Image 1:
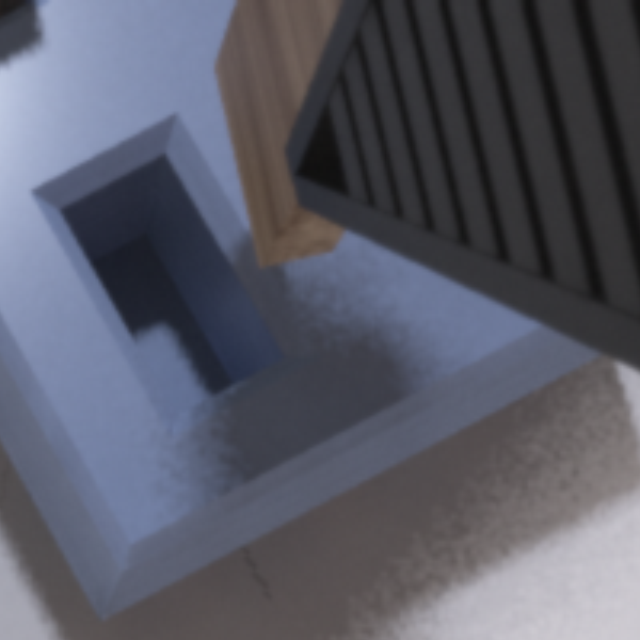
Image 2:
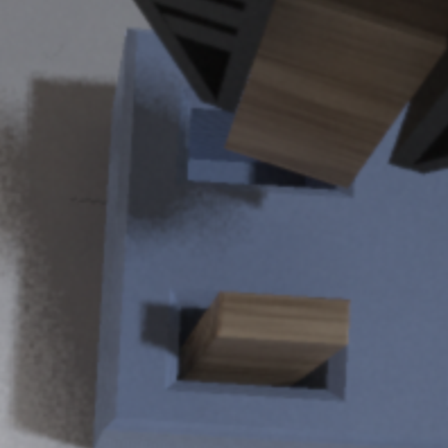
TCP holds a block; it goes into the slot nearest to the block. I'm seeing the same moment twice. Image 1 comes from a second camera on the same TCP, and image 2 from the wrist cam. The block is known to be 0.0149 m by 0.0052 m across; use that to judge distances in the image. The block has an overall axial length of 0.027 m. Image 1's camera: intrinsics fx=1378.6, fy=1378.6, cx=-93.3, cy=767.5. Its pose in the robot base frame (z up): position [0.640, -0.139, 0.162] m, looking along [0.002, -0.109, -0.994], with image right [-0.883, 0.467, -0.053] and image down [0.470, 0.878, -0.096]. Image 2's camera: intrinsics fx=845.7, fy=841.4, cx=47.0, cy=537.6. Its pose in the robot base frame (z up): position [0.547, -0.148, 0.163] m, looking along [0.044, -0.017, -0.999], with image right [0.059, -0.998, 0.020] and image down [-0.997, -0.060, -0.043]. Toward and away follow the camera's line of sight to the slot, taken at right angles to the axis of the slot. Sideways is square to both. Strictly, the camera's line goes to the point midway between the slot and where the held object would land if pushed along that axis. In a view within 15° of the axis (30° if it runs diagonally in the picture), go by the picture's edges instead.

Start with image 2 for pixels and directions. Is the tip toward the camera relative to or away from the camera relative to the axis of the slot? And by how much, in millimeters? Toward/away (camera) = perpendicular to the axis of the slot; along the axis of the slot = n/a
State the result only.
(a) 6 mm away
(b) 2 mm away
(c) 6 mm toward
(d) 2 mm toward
c
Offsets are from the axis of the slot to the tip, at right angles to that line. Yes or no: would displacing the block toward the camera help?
No
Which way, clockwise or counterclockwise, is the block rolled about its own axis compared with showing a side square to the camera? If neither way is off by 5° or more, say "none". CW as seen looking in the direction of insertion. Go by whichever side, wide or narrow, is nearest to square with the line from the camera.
Counterclockwise
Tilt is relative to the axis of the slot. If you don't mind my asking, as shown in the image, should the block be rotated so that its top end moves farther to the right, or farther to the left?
Its top end should move 2.7° farther to the right.
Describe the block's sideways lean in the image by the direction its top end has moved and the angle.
Left, 2.7°
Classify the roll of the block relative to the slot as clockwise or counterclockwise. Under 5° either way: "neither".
Clockwise
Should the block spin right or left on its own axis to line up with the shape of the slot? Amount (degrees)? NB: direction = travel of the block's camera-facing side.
Right, 16.2°
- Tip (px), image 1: (271, 161)
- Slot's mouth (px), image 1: (173, 273)
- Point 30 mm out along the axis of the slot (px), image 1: (247, 33)
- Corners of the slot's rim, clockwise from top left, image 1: (60, 199), (168, 141), (290, 348), (179, 407)
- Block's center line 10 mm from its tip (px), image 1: (307, 84)
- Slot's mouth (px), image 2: (267, 142)
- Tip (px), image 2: (292, 149)
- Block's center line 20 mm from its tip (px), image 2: (348, 38)
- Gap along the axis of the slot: 10 mm
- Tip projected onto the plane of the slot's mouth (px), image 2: (267, 190)
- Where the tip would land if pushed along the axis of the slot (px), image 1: (243, 232)
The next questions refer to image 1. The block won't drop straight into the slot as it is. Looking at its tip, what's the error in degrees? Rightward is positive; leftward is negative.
-2.1°
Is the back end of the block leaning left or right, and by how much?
Right, 2.1°
